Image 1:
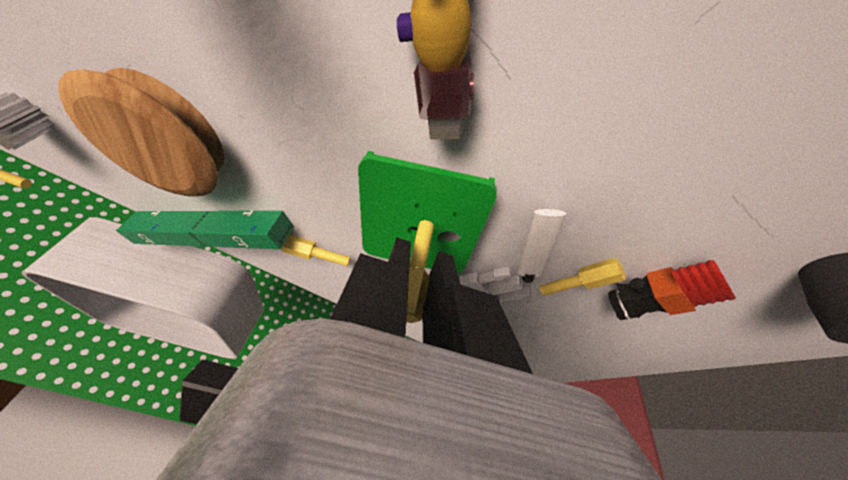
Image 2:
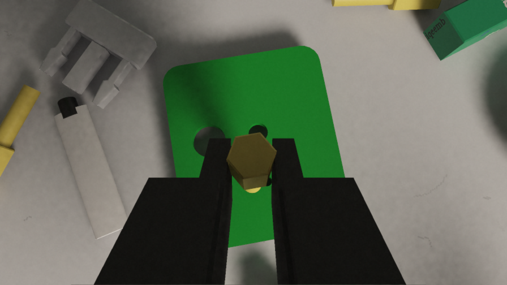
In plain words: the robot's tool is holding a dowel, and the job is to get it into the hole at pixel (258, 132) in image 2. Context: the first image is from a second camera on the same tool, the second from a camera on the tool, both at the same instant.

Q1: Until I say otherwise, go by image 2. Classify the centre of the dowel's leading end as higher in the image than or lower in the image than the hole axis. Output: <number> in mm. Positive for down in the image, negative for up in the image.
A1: 22
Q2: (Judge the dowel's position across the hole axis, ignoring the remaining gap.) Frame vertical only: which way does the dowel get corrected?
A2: Toward the top
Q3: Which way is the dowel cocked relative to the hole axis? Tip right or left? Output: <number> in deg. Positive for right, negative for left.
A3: 1
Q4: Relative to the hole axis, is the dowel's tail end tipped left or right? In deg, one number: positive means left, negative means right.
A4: 1
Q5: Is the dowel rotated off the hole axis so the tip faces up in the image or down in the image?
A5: Down
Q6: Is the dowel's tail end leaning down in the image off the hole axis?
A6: No
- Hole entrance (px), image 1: (414, 231)
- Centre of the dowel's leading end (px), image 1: (426, 225)
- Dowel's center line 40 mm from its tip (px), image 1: (409, 299)
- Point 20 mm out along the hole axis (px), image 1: (406, 258)
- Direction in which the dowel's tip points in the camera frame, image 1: [0.20, -0.82, 0.53]
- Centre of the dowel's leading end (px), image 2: (252, 183)
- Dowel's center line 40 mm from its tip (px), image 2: (251, 161)
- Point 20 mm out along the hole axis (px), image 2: (259, 122)
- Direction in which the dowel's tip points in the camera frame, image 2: [0.00, 0.27, 0.96]
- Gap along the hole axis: 12 mm
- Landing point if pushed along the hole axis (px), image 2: (251, 185)
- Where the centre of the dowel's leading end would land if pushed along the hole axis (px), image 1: (430, 208)
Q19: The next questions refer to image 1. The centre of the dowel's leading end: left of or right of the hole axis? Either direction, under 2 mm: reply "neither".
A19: Right
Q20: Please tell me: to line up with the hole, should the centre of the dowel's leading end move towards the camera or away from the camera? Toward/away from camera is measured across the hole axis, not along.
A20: Away
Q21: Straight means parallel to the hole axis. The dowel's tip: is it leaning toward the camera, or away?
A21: toward
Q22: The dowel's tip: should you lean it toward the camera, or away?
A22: away
